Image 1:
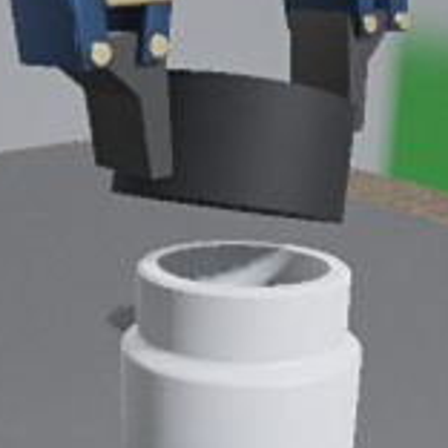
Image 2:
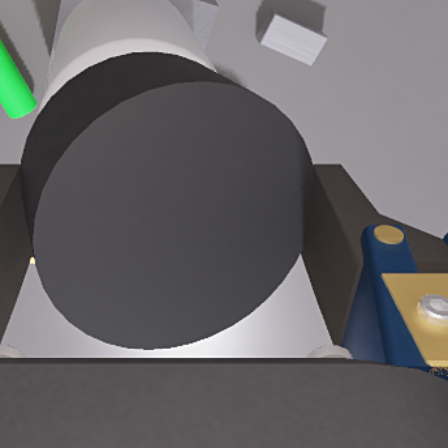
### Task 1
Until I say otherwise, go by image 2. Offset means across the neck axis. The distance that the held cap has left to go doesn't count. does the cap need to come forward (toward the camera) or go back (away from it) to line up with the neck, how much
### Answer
back, 6.5 mm
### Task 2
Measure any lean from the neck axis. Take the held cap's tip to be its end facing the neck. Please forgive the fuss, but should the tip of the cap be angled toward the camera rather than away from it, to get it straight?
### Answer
Yes
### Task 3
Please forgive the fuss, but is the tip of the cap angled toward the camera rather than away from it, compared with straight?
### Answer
No
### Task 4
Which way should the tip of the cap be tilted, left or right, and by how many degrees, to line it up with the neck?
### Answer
Right, 12.9 degrees
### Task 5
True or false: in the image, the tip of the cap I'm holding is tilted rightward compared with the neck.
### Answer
False
